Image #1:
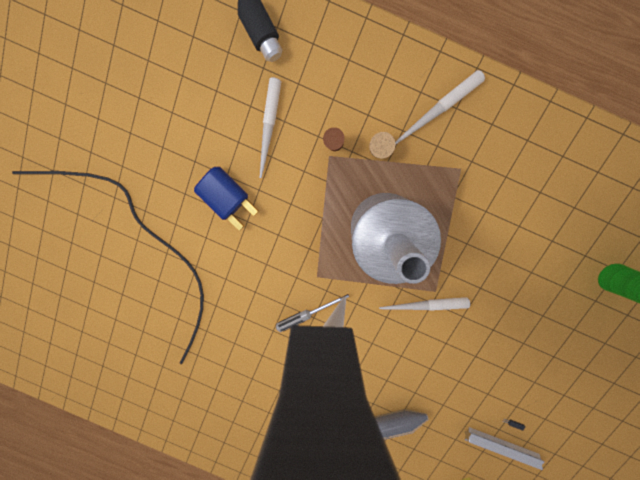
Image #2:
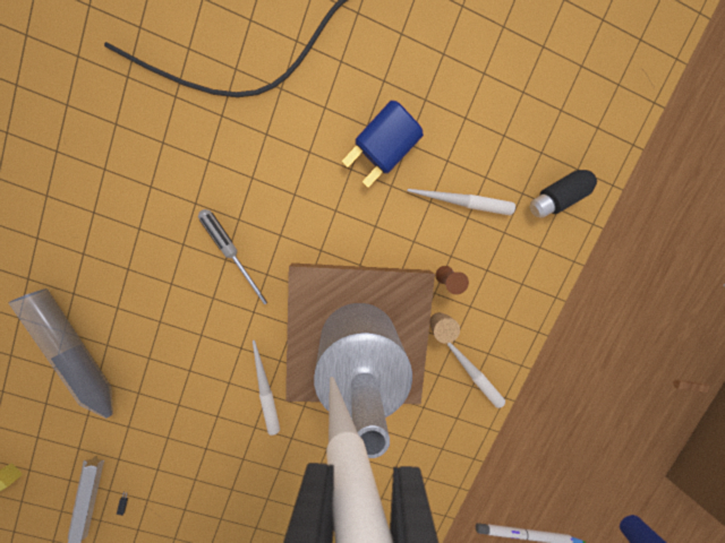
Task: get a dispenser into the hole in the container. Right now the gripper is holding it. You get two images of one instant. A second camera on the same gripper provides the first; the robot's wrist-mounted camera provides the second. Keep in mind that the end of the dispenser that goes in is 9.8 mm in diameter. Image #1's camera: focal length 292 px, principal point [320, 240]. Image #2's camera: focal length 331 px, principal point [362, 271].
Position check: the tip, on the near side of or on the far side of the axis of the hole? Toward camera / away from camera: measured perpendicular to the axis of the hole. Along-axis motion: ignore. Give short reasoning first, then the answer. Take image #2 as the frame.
Image #2: tip at [331, 378], hole at [371, 442]
Image #1: tip at [344, 298], hole at [413, 268]
Let g be the gap along the axis, d the offset away from image #2's camera, and s the offset to the right in image #2
s ≈ -16.6 mm
In image #2 it looks -27.0 mm out along the axis: 0.63 g + 0.78 d + 0.06 s = -27.0
In image #1 it looks -39.9 mm across the axis (right is positive): 0.81 d + 0.58 s = -39.9
Solving: g = 5.0 mm, d = -37.4 mm
Final answer: near side
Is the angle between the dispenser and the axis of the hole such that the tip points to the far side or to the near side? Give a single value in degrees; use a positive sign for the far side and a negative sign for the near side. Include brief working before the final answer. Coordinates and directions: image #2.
If it were straight, the dispenser would be seen about 29° from end-on
It's seen about 23° from end-on
Its rear end leans 29 - 23 = 6° to the near side, so its tip points to the far side
Final answer: 6
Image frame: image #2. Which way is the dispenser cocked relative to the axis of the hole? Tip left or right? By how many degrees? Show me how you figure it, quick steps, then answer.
Tip at [331, 378]
50 mm back along its center line: [345, 447]
If it were straight, that would be at [326, 466]
The difference has a component of 19.5 px right
At about 3.46 px/mm, that's 19.5 / 3.46 = 5.6 mm
Its rear end leans asin(5.6 / 50) = 6° that way, so its tip points left
Final answer: left, 6°
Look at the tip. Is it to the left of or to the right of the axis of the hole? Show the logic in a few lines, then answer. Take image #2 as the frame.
Tip at [331, 378], hole at [371, 442]
Gap along the axis ≈ 4.4 mm
Pushed straight in, it lands at [332, 373]
Its miss has a component of 35.9 px left
Scale that way ≈ 2.16 px/mm
Offset = 35.9 / 2.16 = 16.6 mm
Final answer: left
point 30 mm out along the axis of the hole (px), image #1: [429, 290]
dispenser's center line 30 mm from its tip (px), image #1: [336, 319]
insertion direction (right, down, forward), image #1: [0.09, -0.23, 0.97]
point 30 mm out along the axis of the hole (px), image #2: [378, 497]
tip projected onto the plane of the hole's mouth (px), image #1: [344, 295]
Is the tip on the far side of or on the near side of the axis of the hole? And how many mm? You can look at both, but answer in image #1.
far side, 5.0 mm
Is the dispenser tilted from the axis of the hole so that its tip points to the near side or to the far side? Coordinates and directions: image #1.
far side
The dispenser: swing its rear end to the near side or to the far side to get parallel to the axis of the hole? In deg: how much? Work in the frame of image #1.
far side, 8°
